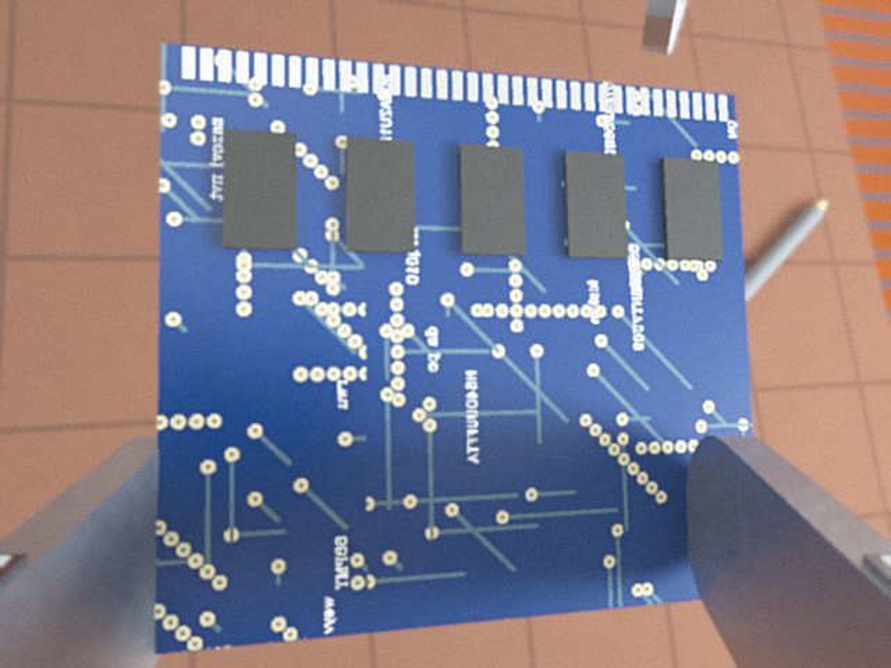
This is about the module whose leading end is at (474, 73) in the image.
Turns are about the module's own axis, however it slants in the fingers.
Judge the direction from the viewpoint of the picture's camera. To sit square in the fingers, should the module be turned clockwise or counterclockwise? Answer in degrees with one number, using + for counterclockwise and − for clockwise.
+14

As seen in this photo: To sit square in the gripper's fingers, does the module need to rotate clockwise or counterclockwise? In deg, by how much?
Counterclockwise, 14°

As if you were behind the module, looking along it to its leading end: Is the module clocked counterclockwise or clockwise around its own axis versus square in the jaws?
Clockwise

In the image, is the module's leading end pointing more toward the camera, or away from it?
Away
